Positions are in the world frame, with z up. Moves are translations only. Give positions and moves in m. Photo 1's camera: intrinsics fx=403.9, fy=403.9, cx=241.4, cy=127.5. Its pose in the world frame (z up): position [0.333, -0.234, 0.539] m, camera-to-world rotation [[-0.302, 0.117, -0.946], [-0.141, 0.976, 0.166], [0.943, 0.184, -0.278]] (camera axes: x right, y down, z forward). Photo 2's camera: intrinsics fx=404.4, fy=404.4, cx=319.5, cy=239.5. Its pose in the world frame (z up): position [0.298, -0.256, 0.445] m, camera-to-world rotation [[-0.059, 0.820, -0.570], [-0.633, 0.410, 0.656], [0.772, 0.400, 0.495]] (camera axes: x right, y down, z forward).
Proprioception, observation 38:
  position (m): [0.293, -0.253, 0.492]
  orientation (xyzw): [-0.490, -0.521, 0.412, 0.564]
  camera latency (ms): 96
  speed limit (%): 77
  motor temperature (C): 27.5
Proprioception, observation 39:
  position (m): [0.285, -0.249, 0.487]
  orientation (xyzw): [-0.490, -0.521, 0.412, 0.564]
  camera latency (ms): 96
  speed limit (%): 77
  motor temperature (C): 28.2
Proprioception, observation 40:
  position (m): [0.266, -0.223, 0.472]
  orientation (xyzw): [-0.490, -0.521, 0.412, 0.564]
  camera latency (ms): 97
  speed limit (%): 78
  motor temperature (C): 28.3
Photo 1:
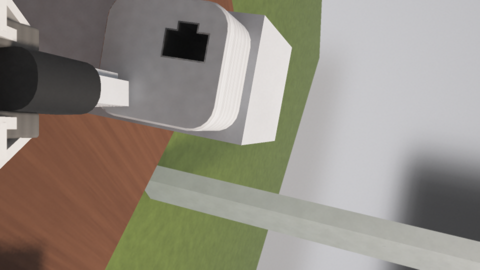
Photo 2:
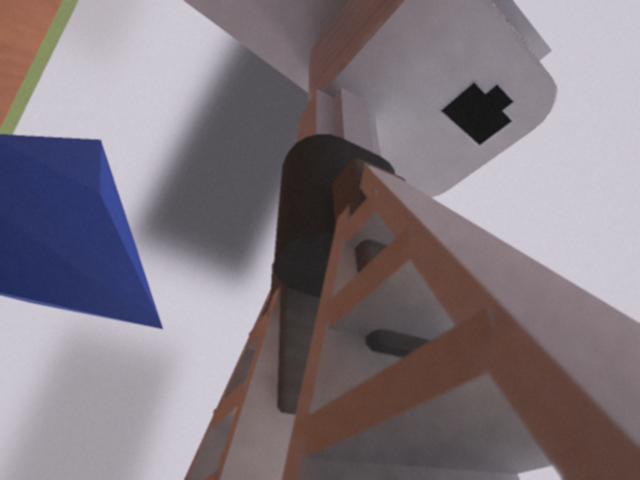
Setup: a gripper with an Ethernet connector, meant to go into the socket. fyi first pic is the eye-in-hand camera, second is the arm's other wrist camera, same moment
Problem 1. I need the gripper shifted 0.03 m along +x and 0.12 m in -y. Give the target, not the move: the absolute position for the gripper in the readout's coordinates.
[0.296, -0.343, 0.472]
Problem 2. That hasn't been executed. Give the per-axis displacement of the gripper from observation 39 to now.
[-0.019, 0.026, -0.015]
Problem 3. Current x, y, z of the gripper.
[0.266, -0.223, 0.472]
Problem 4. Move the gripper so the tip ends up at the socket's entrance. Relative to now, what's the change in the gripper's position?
[-0.002, -0.016, 0.019]
